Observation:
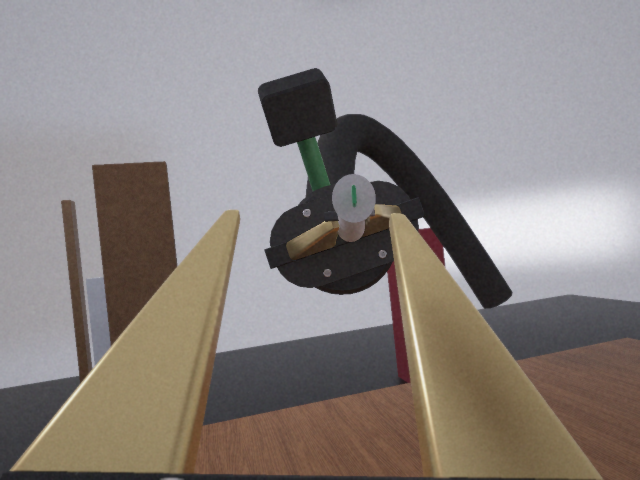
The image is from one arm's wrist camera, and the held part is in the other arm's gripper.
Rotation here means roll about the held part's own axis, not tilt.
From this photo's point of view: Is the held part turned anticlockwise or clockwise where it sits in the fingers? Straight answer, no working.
clockwise
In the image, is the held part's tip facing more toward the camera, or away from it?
toward
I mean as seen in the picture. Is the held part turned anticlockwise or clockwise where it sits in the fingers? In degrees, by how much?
15.0 deg clockwise
